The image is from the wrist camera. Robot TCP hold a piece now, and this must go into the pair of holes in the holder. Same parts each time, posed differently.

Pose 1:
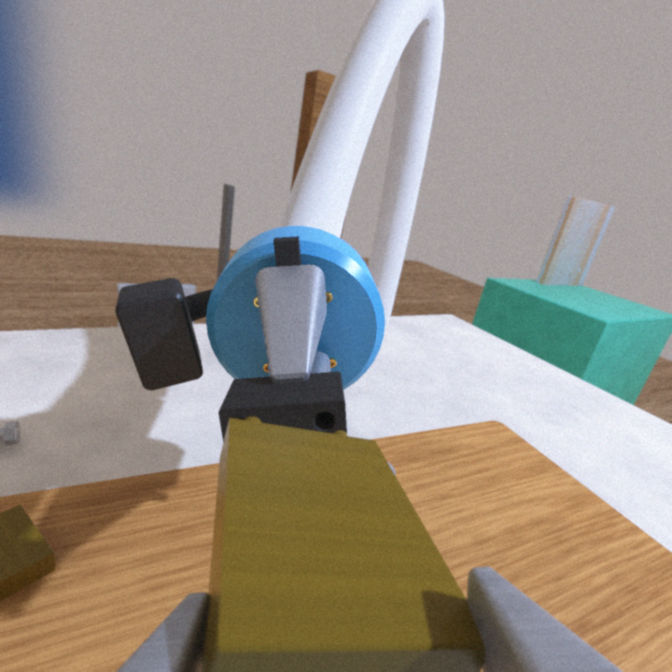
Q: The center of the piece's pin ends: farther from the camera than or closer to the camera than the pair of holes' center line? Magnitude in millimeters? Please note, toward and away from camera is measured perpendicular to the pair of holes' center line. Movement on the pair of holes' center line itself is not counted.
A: 4.8 mm closer

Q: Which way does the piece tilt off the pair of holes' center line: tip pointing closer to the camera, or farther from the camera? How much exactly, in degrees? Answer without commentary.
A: 1 degree farther

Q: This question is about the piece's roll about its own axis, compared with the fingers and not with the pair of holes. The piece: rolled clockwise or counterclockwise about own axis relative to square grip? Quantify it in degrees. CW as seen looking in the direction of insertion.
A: 20 degrees clockwise

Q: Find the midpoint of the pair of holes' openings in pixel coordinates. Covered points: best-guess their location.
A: (284, 424)

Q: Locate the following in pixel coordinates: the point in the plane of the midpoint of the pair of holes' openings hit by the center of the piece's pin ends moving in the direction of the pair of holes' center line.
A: (297, 411)

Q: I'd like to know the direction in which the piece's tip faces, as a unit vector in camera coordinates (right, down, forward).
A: [-0.22, -0.30, 0.93]

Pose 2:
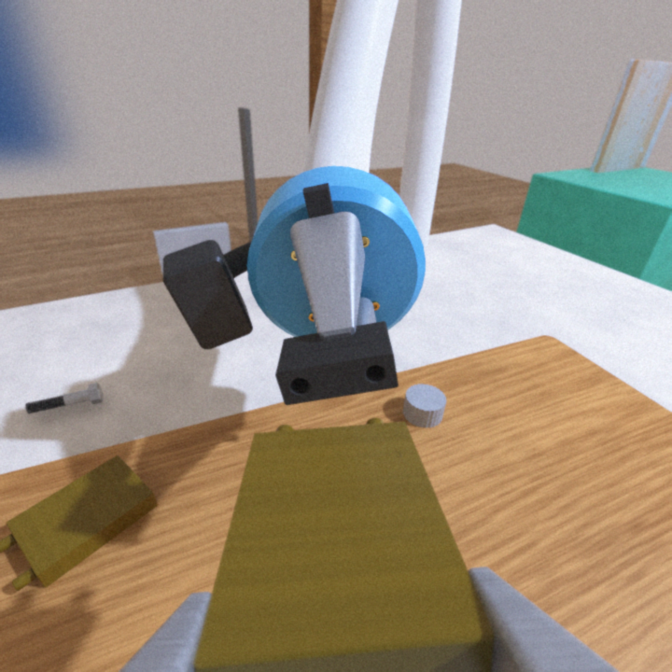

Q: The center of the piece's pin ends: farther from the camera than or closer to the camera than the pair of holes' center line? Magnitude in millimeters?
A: 1.8 mm farther

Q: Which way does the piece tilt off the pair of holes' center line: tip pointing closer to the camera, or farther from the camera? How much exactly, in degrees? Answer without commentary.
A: 11 degrees farther

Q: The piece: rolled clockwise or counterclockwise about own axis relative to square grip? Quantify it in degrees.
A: 0 degrees

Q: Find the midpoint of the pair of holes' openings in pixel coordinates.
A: (337, 380)

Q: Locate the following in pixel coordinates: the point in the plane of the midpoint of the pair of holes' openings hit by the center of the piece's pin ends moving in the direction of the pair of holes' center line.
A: (330, 384)

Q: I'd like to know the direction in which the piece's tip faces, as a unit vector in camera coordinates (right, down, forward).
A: [-0.05, -0.30, 0.95]

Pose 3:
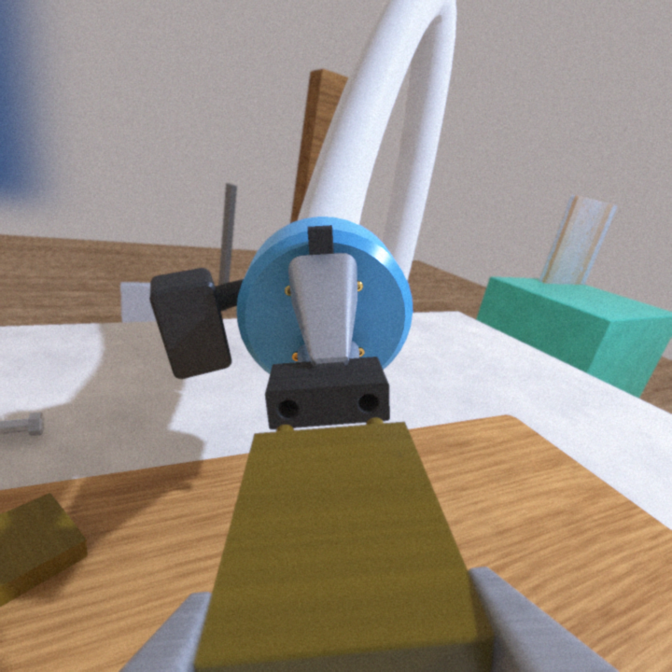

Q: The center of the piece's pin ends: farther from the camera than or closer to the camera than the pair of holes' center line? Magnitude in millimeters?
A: 0.0 mm

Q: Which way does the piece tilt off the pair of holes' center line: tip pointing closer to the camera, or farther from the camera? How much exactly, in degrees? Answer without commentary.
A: 0 degrees

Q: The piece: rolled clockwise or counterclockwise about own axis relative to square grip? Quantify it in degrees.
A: 0 degrees

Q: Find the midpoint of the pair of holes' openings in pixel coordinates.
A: (328, 406)

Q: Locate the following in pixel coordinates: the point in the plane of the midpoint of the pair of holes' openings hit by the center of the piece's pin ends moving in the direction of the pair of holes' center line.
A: (328, 406)

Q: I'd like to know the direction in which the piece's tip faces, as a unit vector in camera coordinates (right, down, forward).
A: [-0.05, -0.30, 0.95]

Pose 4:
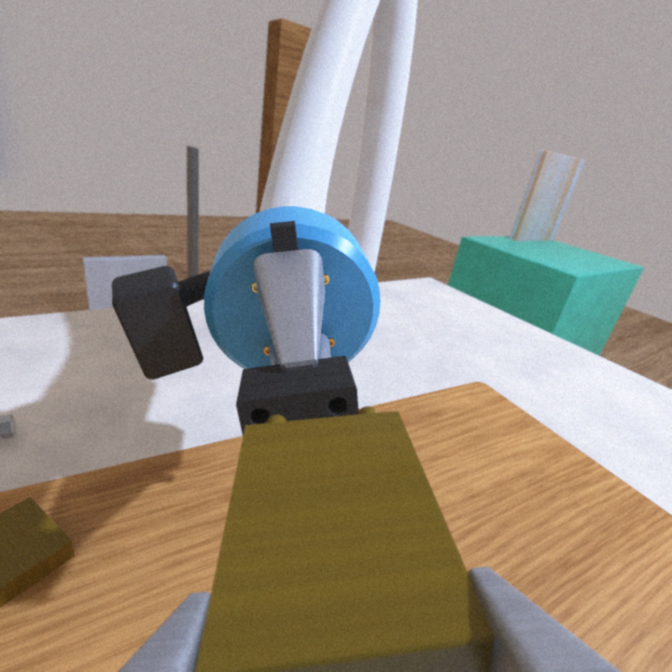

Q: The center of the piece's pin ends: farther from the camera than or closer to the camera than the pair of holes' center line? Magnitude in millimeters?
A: 8.1 mm closer

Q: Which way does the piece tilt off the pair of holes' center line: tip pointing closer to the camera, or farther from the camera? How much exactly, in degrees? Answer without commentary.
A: 1 degree farther

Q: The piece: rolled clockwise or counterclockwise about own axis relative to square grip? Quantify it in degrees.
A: 0 degrees

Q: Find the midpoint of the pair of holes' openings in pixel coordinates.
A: (299, 411)

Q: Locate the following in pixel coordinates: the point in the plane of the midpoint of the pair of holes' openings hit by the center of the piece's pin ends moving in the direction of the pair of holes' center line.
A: (317, 387)

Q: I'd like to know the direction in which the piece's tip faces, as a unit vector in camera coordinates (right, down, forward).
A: [-0.09, -0.37, 0.93]

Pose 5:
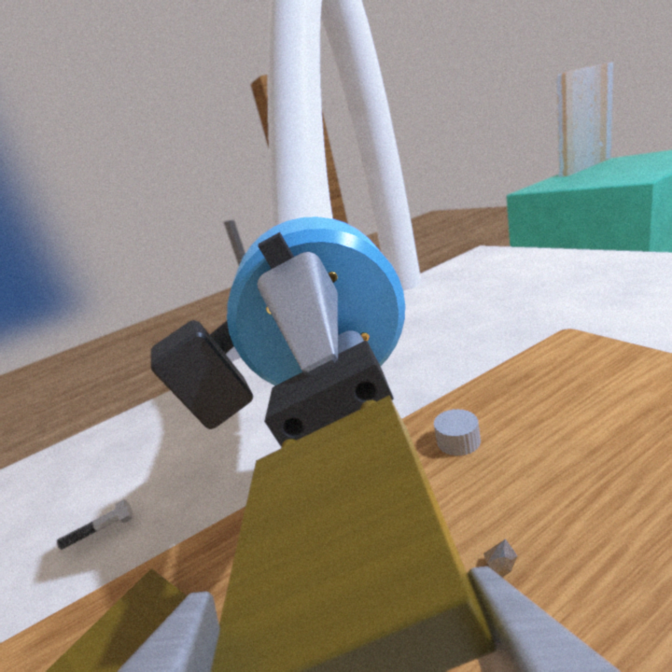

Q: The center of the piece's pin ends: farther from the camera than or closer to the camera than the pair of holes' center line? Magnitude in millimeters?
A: 0.1 mm closer

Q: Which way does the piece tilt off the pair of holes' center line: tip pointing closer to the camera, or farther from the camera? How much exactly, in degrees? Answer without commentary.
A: 0 degrees

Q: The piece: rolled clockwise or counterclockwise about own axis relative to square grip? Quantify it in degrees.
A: 24 degrees counterclockwise

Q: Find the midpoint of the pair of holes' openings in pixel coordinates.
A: (329, 409)

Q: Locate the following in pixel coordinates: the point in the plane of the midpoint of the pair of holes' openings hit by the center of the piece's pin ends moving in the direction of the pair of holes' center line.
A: (328, 409)

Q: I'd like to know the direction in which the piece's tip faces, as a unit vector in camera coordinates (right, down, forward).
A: [-0.05, -0.31, 0.95]
